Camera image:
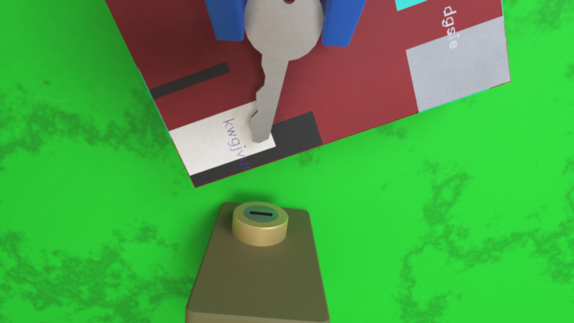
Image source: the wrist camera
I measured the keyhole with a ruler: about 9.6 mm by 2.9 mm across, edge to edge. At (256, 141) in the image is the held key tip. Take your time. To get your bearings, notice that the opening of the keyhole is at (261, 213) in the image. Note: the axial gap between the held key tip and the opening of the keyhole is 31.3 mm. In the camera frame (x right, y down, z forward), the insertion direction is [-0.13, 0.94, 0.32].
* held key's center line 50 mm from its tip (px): (286, 6)
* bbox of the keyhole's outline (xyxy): [249, 210, 272, 216]
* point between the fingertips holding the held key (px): (283, 19)
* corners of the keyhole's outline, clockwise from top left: (249, 210), (272, 213), (272, 216), (249, 214)
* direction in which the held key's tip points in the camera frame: [-0.24, 0.77, 0.59]
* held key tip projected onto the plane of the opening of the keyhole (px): (248, 212)
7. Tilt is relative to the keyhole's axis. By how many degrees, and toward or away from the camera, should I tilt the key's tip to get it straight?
19 degrees, toward the camera.
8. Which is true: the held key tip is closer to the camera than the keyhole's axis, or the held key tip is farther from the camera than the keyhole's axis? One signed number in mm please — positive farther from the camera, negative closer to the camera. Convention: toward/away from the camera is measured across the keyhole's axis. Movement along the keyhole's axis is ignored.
-0.2
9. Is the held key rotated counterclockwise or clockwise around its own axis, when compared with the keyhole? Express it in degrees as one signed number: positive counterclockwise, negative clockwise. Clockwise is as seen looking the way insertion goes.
-1
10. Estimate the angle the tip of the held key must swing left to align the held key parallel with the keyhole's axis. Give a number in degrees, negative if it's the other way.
-6
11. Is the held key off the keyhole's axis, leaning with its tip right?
no
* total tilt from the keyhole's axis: 19 deg
